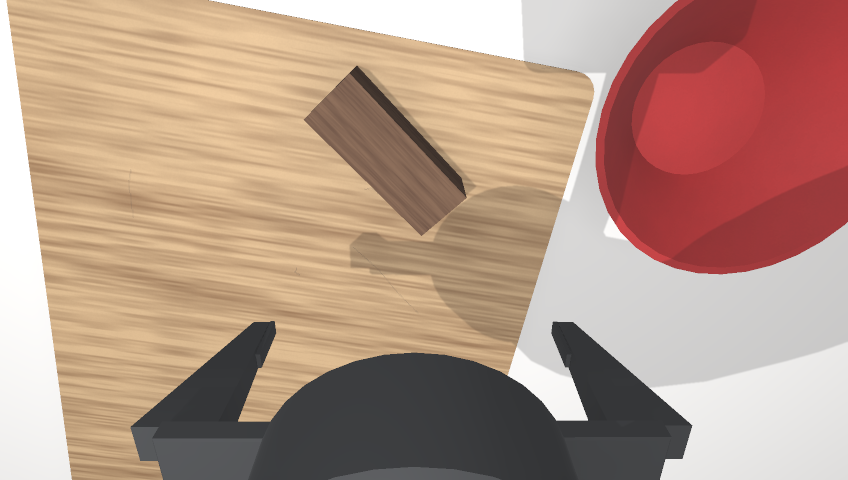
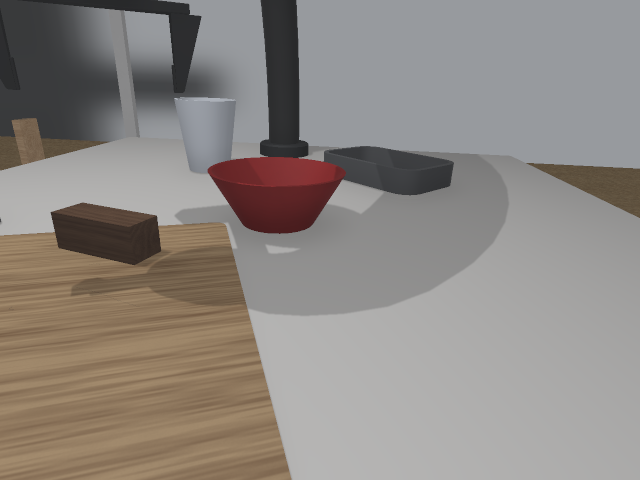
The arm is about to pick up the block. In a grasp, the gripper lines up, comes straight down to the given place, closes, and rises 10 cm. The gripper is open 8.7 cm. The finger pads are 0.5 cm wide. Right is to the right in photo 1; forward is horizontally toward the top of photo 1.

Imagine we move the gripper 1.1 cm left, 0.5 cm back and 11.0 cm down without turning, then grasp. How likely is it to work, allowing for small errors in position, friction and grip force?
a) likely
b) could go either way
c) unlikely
c
